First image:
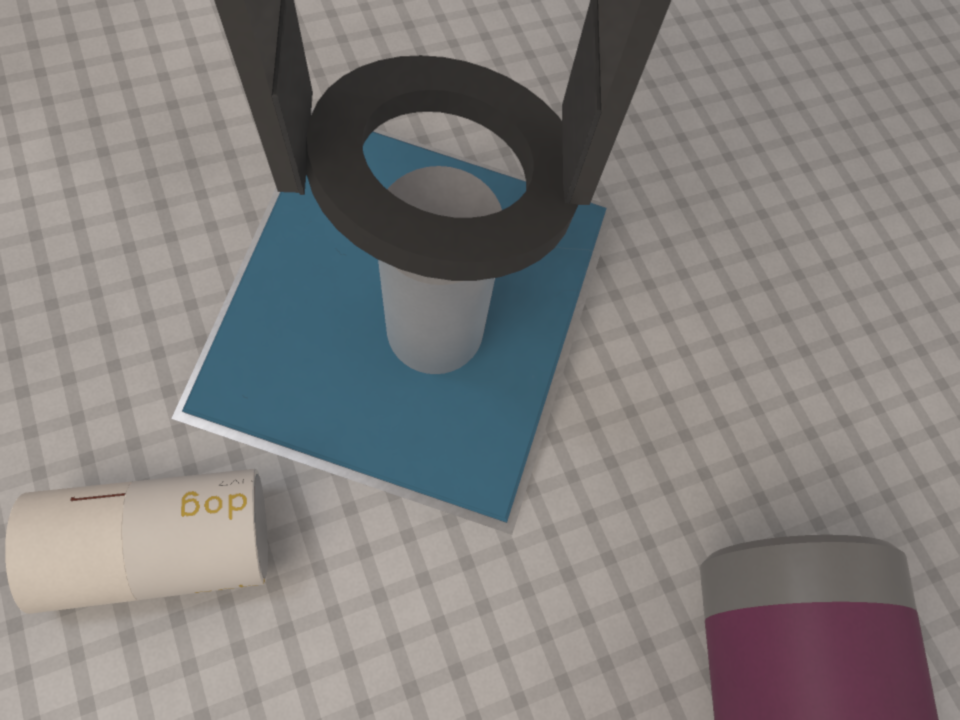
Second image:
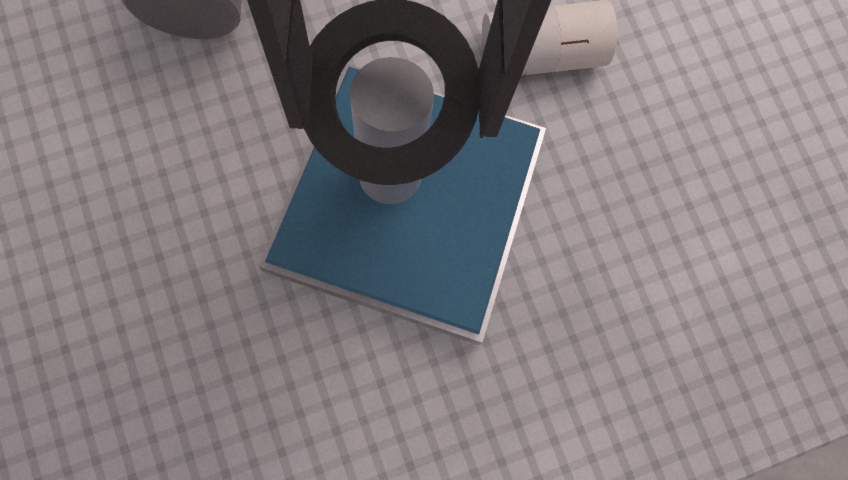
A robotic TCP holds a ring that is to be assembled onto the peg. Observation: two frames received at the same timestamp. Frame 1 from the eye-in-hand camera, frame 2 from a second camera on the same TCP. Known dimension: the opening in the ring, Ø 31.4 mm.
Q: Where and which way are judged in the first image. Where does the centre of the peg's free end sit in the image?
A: (439, 224)
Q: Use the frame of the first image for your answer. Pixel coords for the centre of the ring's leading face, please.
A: (444, 172)
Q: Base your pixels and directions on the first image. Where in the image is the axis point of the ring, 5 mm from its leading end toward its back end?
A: (449, 152)
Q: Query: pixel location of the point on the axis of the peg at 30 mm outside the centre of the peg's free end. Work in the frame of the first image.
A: (443, 142)
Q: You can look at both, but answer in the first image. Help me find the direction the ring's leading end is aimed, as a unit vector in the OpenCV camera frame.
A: [-0.21, 0.52, 0.83]
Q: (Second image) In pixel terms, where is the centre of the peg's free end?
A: (392, 93)
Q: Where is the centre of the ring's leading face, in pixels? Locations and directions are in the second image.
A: (390, 95)
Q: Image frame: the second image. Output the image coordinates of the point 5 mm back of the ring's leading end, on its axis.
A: (387, 90)
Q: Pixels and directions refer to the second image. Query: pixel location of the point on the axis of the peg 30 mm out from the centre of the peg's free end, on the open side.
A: (393, 30)
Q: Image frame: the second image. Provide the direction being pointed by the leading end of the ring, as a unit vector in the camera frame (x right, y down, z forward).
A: [0.09, 0.03, 1.00]
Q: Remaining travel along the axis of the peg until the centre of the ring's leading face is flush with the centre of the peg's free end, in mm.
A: 9.1 mm
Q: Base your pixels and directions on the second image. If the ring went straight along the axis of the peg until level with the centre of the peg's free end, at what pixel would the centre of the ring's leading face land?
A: (389, 112)
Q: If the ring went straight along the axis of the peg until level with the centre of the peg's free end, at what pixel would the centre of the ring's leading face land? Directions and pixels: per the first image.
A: (443, 195)
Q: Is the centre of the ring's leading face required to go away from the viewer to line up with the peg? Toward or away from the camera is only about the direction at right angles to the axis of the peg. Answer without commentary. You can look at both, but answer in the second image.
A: Yes
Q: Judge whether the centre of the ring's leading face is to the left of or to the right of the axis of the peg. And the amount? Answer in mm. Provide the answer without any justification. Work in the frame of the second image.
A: 0.5 mm left
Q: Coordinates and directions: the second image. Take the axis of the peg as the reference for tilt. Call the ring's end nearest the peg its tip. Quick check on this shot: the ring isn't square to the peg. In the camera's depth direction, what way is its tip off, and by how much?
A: Away from the camera, 15°
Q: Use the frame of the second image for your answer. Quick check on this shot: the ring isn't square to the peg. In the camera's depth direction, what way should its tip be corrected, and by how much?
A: Toward the camera, 15°
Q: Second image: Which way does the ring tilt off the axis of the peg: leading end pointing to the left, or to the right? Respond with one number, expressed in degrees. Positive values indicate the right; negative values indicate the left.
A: 9
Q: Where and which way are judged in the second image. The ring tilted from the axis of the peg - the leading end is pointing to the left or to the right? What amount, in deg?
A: 9 degrees right
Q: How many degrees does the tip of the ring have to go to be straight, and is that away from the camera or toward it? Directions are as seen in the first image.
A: 16°, away from the camera
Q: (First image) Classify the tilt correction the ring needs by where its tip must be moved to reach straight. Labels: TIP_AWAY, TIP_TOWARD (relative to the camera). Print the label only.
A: TIP_AWAY
